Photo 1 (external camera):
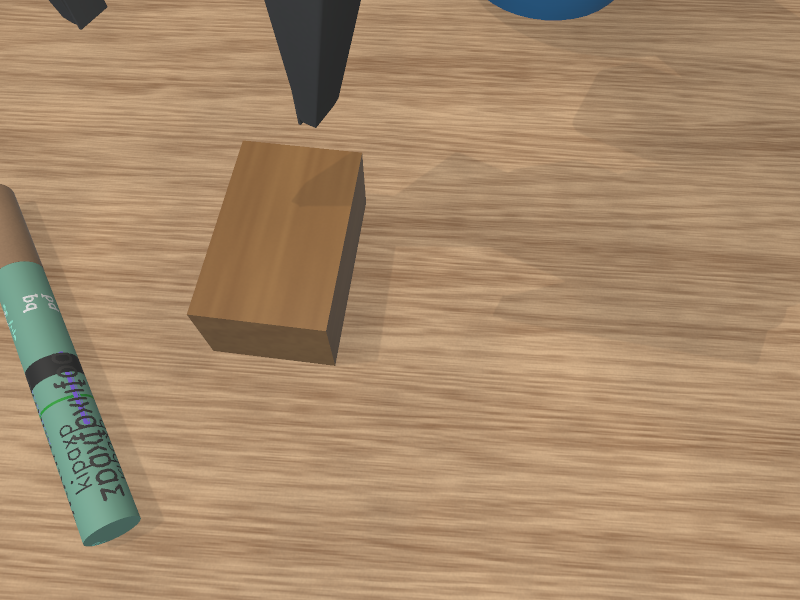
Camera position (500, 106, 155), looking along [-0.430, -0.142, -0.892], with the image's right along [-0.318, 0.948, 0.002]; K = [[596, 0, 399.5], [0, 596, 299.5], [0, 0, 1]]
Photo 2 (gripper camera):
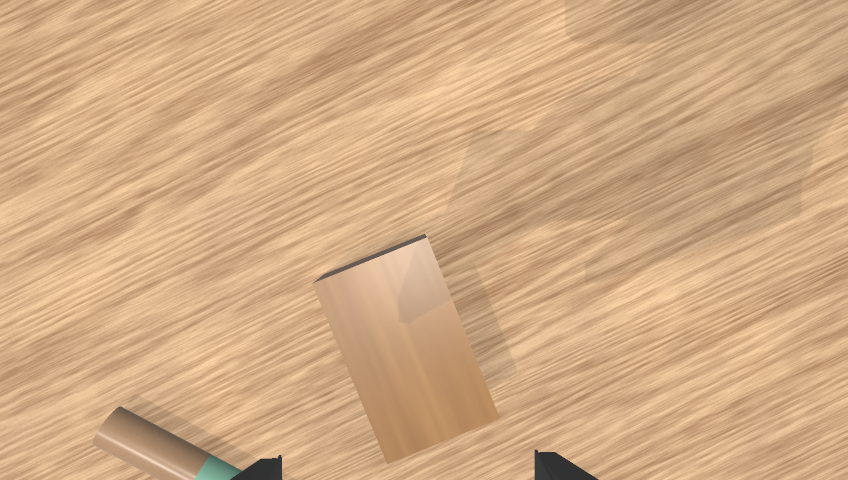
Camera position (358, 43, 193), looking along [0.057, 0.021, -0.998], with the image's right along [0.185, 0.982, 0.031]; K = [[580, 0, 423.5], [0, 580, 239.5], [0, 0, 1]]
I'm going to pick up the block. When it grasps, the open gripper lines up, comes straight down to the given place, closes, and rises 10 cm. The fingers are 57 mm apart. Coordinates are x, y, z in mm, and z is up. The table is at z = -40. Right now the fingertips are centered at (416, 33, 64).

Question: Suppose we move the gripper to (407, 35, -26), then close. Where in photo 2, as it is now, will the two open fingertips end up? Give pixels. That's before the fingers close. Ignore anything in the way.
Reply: (333, 343) and (483, 340)

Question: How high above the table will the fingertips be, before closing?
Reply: 14 mm

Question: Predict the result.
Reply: It's held firmly, and lifts cleanly.
